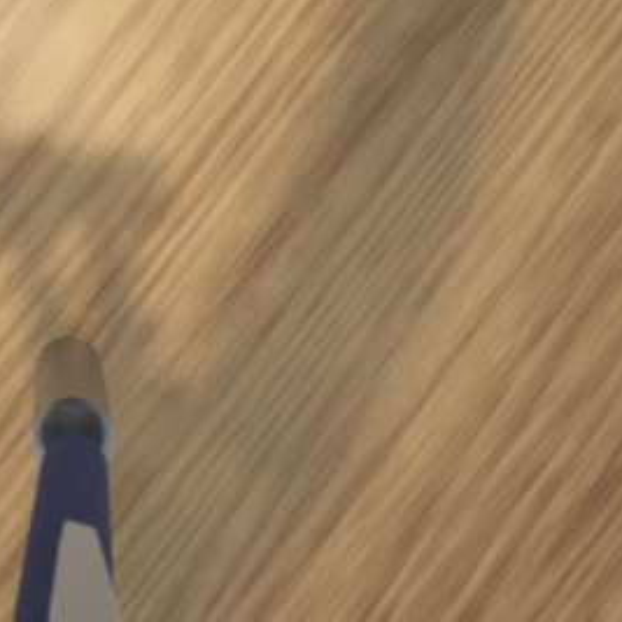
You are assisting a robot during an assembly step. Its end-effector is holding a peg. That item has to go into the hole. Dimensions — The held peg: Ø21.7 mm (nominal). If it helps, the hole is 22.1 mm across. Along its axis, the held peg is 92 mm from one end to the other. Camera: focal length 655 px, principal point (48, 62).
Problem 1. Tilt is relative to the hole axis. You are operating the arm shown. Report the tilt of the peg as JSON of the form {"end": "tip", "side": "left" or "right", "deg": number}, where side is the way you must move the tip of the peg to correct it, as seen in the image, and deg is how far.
{"end": "tip", "side": "left", "deg": 3}
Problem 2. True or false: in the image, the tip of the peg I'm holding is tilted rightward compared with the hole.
True
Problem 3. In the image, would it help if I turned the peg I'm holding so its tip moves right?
No
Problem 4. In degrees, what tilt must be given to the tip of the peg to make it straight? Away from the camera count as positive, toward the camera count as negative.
-6°
